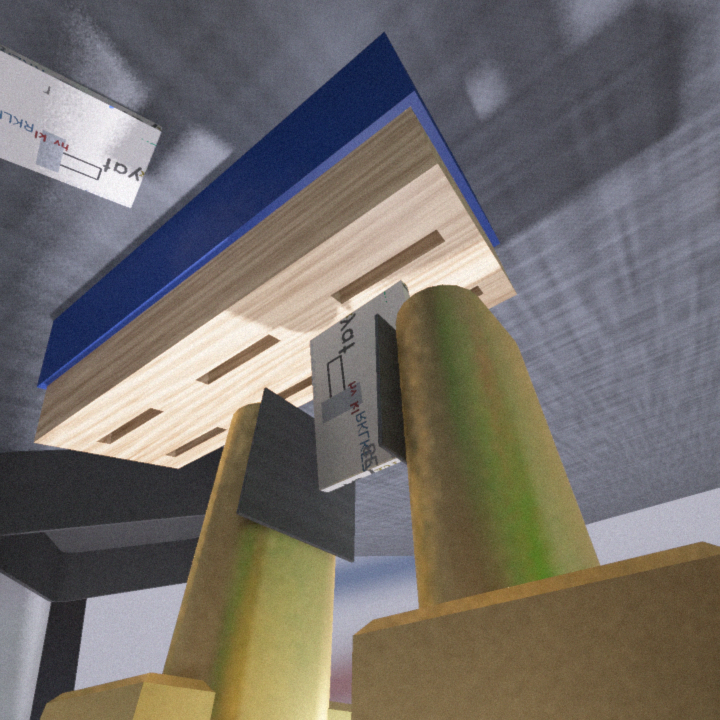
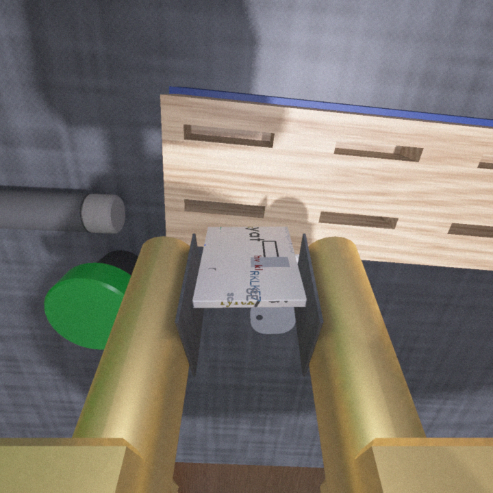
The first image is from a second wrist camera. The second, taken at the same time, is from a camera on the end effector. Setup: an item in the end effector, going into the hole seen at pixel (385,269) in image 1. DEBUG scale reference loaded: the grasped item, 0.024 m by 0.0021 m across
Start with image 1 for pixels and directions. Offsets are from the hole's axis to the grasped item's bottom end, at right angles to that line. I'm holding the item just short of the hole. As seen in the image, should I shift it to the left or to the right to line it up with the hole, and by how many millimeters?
To the right, 8.2 mm

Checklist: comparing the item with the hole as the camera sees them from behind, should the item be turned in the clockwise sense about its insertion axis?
Yes

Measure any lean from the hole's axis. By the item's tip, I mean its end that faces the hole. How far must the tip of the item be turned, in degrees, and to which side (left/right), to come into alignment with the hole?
3 degrees, left

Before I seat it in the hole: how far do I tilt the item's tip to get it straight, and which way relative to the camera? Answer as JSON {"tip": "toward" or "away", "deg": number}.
{"tip": "toward", "deg": 3}

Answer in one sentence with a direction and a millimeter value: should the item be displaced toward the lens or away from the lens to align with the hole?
It should be displaced 0.7 mm toward the lens.

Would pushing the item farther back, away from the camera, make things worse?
Yes
